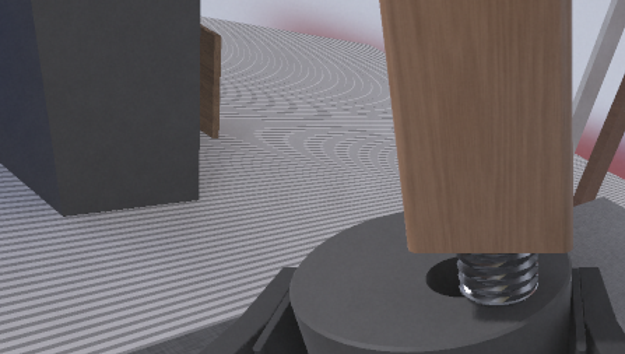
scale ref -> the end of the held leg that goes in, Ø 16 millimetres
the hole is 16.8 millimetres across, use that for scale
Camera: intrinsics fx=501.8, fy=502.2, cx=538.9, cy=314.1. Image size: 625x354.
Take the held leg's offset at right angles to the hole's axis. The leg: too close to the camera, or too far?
Too close

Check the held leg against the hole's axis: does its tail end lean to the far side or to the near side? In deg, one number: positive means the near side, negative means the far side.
0

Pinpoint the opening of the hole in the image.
(466, 275)

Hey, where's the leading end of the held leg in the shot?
(499, 286)

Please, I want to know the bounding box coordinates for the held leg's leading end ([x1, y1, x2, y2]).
[463, 268, 535, 307]

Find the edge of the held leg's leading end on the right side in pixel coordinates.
(535, 284)

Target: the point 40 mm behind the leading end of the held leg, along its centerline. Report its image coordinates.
(487, 67)

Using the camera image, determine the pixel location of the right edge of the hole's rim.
(505, 272)

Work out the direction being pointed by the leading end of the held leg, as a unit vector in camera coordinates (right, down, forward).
[0.00, 0.81, 0.59]

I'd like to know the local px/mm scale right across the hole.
4.8

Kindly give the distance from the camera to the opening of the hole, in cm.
10.7 cm

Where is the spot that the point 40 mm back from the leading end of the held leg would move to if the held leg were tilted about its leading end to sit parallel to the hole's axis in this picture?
(487, 67)

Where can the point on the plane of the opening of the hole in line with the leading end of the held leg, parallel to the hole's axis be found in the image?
(499, 289)
